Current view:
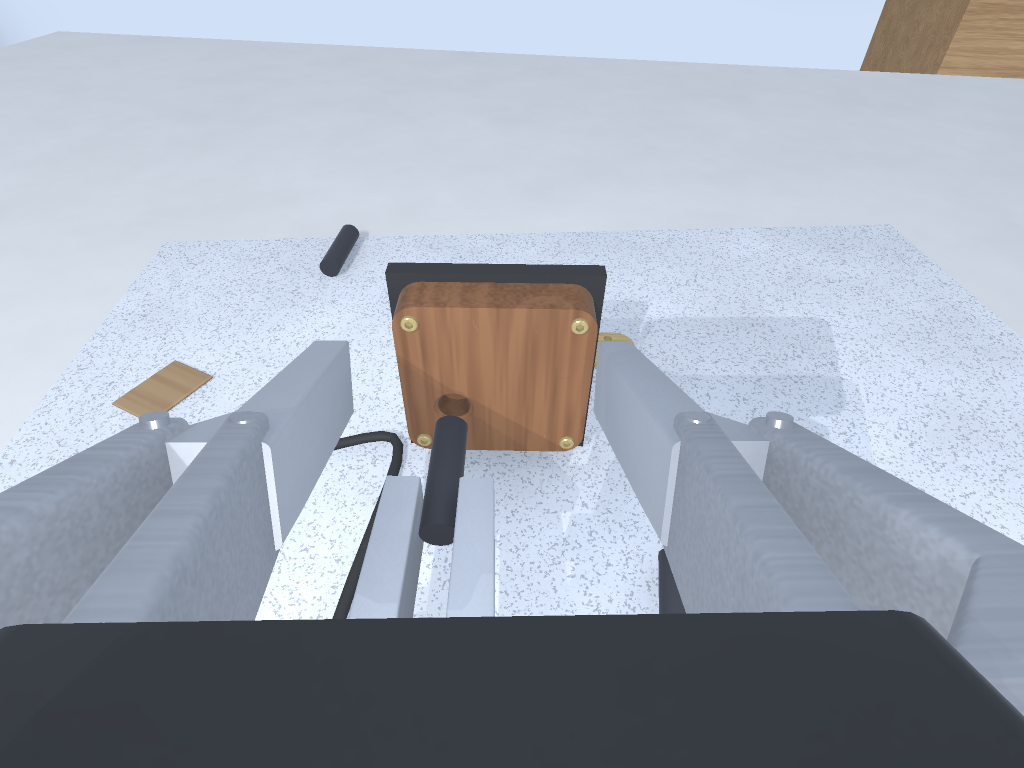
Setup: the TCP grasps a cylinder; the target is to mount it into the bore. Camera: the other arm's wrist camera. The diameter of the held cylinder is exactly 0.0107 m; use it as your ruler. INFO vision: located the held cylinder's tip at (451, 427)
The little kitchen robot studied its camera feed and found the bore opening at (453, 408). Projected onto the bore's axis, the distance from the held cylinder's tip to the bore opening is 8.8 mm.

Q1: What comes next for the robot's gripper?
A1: It's lined up and straight, so slide it straight in.
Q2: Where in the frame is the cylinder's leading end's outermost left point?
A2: (435, 425)
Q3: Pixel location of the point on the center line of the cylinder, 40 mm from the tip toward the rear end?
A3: (438, 534)
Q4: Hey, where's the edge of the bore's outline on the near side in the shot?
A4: (455, 396)
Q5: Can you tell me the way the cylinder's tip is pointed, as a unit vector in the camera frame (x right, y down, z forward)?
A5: [0.03, -0.67, 0.74]
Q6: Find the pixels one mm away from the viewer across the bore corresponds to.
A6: 2.1
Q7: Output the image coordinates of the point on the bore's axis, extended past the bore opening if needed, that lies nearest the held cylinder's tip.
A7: (451, 427)
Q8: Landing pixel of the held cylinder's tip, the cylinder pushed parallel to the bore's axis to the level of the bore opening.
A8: (453, 408)
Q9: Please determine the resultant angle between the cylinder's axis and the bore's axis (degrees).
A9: 0°
